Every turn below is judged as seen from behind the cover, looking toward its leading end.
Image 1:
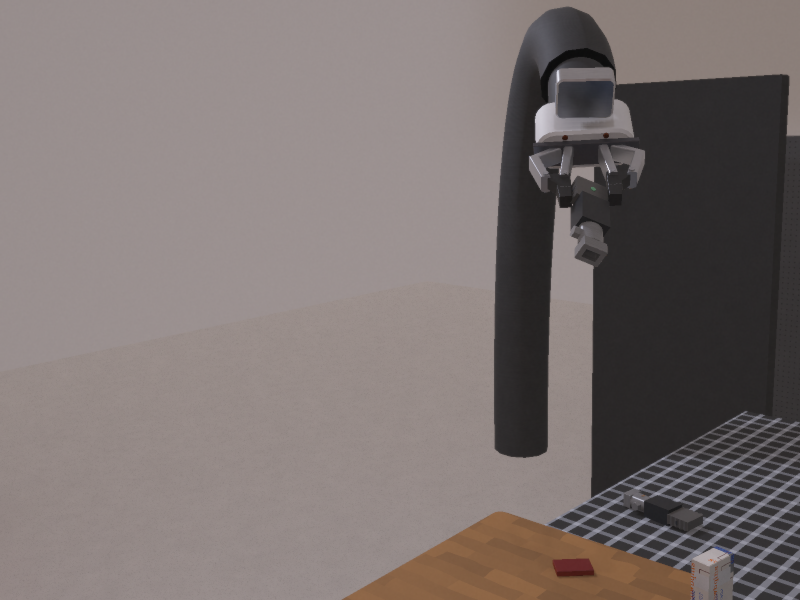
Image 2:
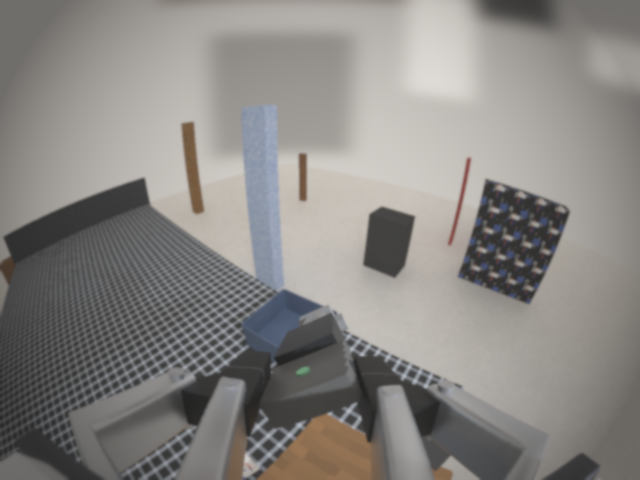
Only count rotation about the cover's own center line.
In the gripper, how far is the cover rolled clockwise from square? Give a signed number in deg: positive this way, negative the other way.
-28

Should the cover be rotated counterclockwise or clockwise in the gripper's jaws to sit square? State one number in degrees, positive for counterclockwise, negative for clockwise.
-28
